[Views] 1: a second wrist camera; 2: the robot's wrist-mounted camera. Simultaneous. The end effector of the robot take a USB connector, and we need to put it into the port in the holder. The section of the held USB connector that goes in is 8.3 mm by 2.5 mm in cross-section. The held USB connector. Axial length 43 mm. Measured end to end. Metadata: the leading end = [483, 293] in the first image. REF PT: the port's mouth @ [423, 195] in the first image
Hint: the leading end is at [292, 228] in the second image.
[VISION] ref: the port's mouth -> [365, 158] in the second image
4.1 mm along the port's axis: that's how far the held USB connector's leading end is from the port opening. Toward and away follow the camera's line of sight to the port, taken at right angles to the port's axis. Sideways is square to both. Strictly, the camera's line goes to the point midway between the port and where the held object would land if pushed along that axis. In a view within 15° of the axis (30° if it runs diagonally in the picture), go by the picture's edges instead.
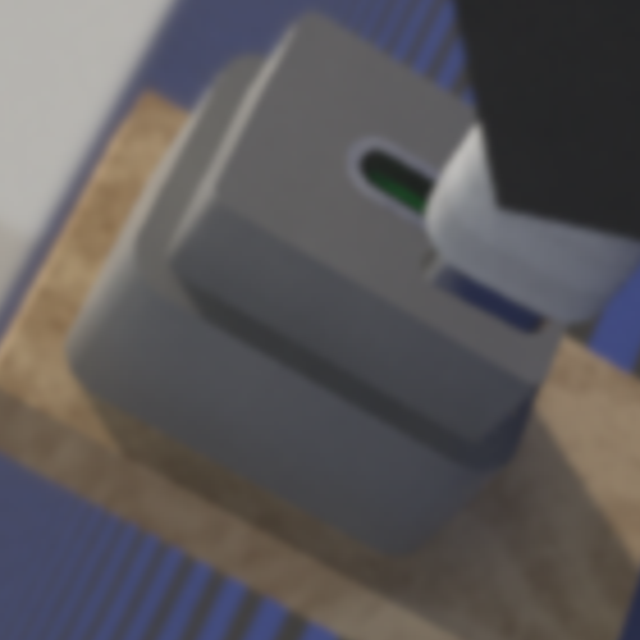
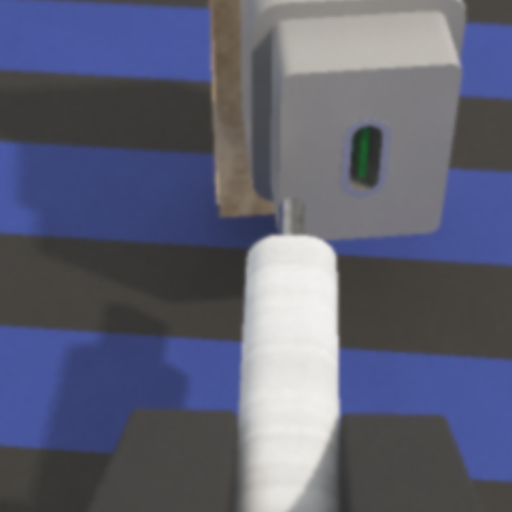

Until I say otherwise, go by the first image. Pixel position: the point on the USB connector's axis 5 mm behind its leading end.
[512, 256]
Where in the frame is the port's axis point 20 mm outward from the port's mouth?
[575, 12]
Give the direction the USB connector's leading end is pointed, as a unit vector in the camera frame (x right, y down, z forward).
[-0.41, 0.37, 0.83]
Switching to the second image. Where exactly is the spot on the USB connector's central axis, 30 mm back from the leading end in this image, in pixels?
[287, 472]
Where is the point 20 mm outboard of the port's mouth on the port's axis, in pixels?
[400, 314]
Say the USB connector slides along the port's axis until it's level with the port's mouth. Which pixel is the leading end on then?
[287, 199]
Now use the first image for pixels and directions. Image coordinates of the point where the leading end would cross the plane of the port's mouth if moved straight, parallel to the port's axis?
[453, 326]
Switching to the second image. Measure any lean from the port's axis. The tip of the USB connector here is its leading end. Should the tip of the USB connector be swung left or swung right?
It should be swung left.
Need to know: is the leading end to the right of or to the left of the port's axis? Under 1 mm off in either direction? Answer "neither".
Left
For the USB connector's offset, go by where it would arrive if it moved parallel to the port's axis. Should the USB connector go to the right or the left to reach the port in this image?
The right
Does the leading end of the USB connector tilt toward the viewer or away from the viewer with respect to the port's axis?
Away
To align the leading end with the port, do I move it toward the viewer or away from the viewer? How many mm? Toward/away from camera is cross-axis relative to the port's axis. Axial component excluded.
Toward, 3.5 mm
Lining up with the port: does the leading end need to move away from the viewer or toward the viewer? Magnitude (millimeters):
Toward, 3.5 mm
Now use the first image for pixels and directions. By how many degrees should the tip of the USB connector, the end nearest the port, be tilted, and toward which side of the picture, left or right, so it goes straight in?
3° to the left
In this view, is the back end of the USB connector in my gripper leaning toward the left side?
Yes
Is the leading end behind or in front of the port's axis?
In front
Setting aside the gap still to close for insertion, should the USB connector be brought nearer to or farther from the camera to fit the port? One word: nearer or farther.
farther
